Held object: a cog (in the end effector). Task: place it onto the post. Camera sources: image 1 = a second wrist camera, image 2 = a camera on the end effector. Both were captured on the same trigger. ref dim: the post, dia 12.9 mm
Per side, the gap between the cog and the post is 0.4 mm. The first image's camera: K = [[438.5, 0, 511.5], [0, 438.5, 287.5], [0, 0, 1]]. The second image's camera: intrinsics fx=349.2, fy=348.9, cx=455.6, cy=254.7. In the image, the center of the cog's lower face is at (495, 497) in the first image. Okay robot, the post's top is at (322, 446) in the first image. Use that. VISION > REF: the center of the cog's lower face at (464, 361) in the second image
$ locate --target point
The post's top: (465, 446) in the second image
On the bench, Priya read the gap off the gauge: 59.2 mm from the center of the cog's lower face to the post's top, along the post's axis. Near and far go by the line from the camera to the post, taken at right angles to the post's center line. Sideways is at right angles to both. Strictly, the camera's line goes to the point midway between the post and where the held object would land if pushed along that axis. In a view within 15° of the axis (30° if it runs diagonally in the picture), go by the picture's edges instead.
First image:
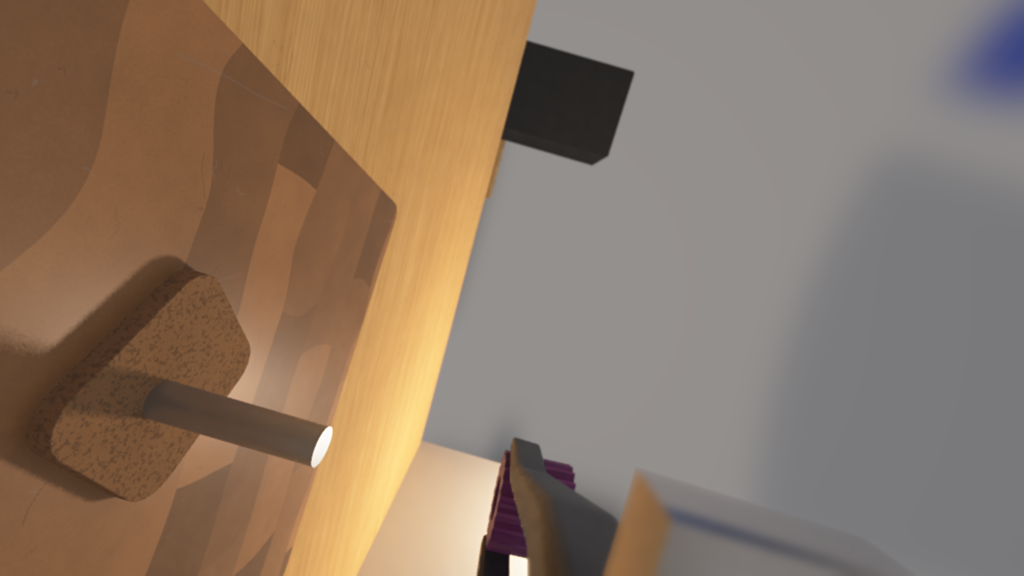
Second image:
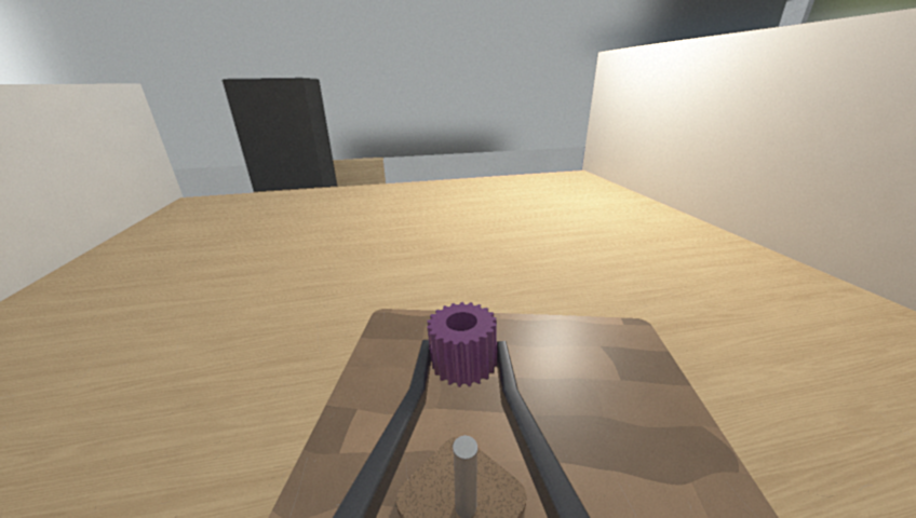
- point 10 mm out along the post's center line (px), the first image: (351, 455)
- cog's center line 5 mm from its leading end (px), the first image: (510, 500)
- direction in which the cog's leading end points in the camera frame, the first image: [-0.97, -0.23, -0.01]
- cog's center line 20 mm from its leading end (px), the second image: (461, 326)
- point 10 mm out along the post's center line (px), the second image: (465, 434)
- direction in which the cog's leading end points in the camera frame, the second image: [0.07, 0.90, 0.43]
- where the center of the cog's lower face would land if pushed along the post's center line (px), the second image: (465, 446)
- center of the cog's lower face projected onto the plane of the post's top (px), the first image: (322, 446)

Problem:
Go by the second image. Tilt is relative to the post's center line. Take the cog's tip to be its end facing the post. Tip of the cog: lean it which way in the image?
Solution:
Left

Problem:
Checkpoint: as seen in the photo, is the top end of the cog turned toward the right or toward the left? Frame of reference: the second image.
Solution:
left

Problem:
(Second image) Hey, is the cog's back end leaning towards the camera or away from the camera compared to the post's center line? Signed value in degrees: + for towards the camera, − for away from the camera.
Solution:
-1

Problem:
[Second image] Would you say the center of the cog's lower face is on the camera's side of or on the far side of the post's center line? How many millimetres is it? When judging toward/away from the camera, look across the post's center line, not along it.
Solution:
0.0 mm

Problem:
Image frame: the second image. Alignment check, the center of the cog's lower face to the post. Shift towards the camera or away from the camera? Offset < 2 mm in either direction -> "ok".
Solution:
ok
